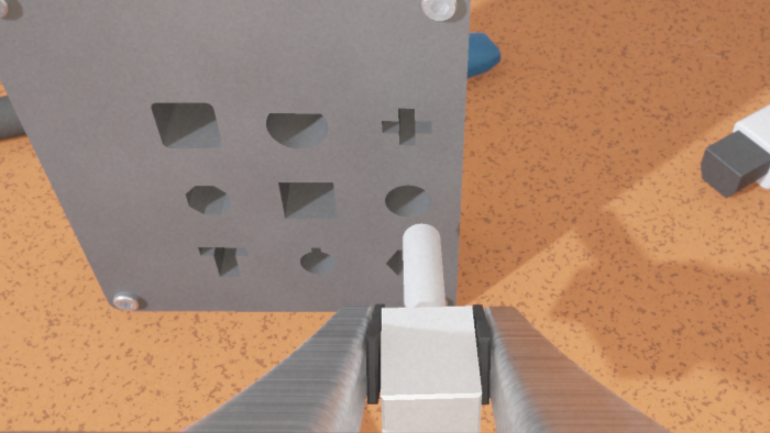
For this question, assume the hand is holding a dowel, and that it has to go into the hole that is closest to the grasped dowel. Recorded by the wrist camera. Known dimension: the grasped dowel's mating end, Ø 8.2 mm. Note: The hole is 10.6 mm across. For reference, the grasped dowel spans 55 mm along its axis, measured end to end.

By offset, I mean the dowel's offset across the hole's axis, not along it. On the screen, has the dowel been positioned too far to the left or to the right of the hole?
It has been positioned too far to the right.
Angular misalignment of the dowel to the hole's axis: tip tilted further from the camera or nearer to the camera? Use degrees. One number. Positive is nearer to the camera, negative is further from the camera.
-14
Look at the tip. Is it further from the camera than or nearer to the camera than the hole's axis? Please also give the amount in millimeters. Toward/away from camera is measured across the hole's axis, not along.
Further, 0.5 mm
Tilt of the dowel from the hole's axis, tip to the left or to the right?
Left
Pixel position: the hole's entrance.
(408, 201)
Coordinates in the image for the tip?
(421, 239)
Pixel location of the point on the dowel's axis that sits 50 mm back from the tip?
(430, 409)
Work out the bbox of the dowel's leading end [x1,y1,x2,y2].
[403, 223, 440, 253]
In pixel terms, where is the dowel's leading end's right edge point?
(440, 239)
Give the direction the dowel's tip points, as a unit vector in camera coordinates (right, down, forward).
[-0.04, -0.61, 0.79]
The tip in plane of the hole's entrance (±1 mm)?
No
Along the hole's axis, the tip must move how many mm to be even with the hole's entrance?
10.6 mm
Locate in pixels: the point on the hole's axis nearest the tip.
(407, 237)
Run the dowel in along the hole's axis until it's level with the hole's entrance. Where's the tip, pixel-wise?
(422, 203)
